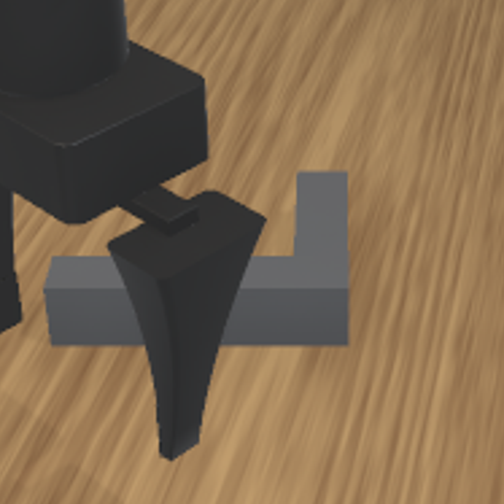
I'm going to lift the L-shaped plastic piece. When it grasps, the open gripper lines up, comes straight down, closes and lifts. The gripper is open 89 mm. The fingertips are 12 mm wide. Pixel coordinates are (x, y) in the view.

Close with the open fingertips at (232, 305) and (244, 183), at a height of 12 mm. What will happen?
A finger hits the L-shaped plastic piece on the way in.
